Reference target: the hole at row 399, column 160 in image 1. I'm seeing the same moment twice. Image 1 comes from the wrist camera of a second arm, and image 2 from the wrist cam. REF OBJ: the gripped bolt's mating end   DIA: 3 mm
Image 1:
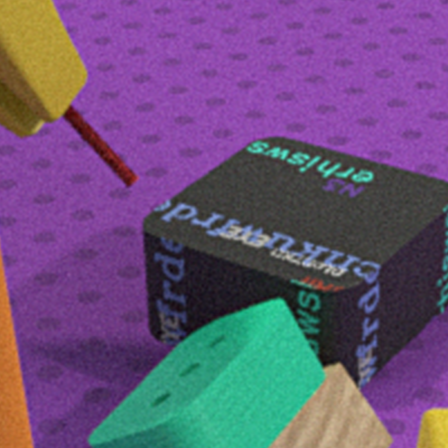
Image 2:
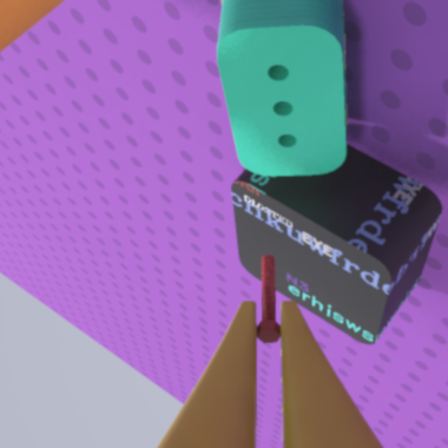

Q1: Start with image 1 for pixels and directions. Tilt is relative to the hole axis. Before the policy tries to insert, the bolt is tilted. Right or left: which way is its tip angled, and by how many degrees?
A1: Right, 12.0 degrees

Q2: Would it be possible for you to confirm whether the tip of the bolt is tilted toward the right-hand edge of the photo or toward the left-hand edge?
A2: It is tilted toward the right-hand edge.

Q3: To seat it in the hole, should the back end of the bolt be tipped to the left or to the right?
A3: right

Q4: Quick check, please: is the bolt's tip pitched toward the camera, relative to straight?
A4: No

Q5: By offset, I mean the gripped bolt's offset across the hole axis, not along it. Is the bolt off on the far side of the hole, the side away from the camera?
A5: Yes

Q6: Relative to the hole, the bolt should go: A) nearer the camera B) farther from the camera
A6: A

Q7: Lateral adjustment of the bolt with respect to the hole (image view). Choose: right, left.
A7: Left

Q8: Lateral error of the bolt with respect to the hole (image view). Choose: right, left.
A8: Right
